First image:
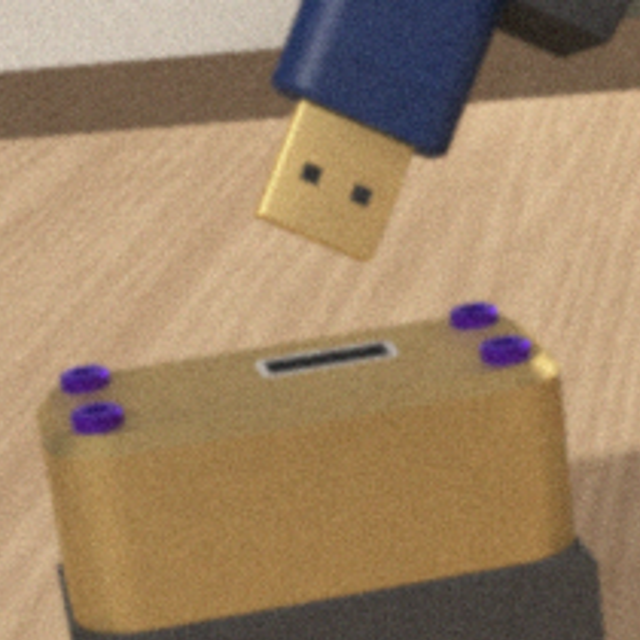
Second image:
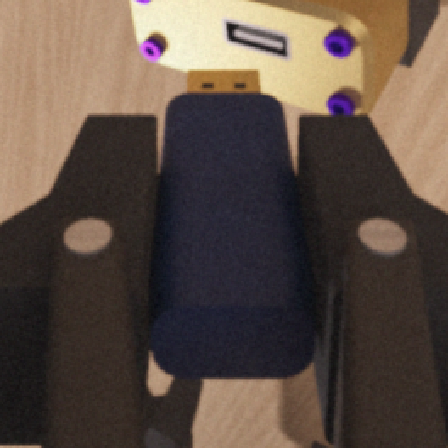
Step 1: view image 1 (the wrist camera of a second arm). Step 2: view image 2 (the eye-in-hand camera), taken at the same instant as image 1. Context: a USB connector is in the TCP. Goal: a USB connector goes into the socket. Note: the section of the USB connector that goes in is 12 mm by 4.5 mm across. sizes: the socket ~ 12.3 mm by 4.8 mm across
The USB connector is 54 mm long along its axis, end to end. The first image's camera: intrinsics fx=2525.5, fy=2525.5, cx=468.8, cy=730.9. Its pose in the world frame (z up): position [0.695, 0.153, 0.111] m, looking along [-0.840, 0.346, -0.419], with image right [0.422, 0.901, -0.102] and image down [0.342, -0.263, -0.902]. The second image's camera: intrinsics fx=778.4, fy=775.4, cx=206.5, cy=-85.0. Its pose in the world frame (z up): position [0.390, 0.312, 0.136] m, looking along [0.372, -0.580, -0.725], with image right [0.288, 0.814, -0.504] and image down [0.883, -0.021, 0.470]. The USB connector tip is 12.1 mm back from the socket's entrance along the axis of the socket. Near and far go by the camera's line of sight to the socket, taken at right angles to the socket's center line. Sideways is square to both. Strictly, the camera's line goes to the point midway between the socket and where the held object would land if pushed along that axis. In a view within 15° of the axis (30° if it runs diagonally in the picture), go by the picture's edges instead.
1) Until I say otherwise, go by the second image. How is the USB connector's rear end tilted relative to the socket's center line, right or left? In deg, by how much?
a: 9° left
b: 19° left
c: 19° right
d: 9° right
c
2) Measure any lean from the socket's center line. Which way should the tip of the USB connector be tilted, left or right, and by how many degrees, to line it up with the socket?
Right, 19 degrees
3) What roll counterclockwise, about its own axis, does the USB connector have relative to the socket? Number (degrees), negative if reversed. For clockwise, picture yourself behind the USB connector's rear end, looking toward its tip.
-3
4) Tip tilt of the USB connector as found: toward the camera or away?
As found, the tip is tilted 28° away from the camera.
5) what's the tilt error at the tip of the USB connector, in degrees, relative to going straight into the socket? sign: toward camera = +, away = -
-28°
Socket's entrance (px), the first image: (327, 358)
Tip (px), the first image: (311, 240)
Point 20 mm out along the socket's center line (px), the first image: (301, 159)
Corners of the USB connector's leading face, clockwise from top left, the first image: (252, 216), (257, 215), (371, 263), (364, 263)
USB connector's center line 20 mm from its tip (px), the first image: (386, 46)
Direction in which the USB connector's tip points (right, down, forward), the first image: [-0.37, 0.92, 0.09]
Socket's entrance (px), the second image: (255, 38)
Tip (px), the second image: (223, 80)
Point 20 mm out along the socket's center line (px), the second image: (199, 110)
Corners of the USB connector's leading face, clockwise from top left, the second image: (187, 68), (259, 68), (258, 92), (187, 92)
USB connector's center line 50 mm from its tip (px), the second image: (232, 316)
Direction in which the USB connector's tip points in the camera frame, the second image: [0.00, -0.31, 0.95]
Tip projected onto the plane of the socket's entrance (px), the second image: (255, 38)
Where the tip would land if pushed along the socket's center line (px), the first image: (327, 358)
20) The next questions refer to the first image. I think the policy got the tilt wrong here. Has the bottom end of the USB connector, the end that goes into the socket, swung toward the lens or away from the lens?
toward
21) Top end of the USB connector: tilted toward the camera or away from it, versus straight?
Away
